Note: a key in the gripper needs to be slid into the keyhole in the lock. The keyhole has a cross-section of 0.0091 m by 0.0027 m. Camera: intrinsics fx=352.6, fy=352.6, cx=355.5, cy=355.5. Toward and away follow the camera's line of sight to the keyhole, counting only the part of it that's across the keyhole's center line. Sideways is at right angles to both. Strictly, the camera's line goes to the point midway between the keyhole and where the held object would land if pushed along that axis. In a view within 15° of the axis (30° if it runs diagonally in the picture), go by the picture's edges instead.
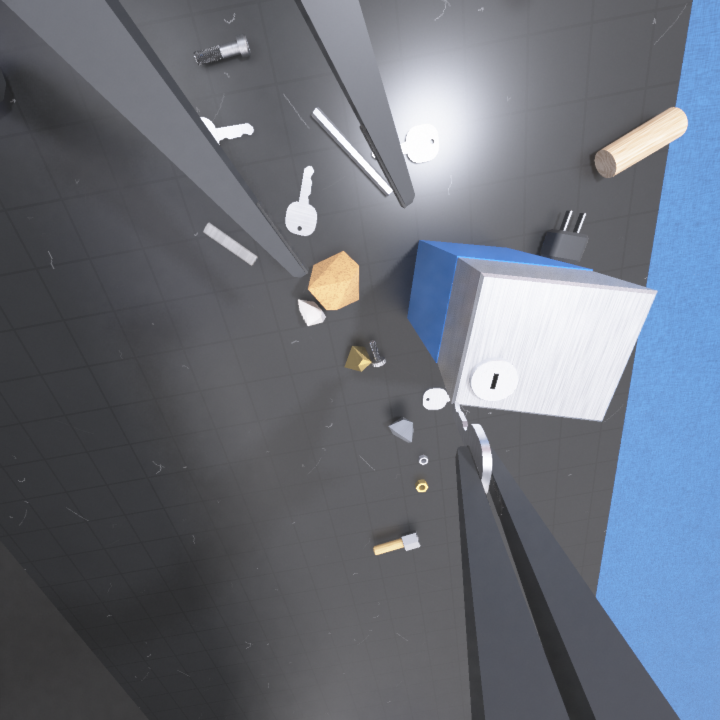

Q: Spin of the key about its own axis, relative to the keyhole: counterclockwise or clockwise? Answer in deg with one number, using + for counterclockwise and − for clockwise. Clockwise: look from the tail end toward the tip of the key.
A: 5

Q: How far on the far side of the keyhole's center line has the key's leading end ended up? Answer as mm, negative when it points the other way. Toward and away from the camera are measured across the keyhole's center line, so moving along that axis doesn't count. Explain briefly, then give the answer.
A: Tip at [454, 405], keyhole at [494, 381]
Gap along the axis ≈ 5.4 mm
Pushed straight in, it lands at [452, 400]
Its miss has a component of 1.6 px to the far side
Scale that way ≈ 1.69 px/mm
Offset = 1.6 / 1.69 = 0.9 mm
Answer: 0.9

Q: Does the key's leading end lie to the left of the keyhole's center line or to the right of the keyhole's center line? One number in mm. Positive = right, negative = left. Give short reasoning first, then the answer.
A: Tip at [454, 405], keyhole at [494, 381]
Gap along the axis ≈ 5.4 mm
Pushed straight in, it lands at [452, 400]
Its miss has a component of 45.8 px left
Scale that way ≈ 1.99 px/mm
Offset = 45.8 / 1.99 = 23.0 mm
Answer: -23.0

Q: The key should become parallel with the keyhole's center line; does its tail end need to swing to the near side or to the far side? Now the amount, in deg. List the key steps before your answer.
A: If it were straight, the key would be seen about 32° from end-on
It's seen about 34° from end-on
Its tail end leans 34 - 32 = 2° to the far side, so its tip points to the near side
Answer: Near side, 2 degrees

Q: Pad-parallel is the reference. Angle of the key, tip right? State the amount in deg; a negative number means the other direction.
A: 2

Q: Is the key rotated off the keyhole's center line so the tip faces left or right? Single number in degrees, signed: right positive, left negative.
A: -1

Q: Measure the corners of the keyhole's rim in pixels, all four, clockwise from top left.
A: [494, 373], [499, 373], [495, 389], [489, 388]

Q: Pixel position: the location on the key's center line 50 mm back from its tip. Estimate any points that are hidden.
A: [482, 475]

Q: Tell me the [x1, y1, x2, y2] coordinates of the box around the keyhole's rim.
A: [489, 373, 499, 389]

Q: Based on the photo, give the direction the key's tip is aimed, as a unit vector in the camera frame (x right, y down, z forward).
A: [0.04, -0.41, 0.91]

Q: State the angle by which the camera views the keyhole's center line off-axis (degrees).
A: 31 degrees

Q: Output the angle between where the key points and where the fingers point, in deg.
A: 10 degrees

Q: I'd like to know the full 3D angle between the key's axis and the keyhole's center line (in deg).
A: 3 degrees
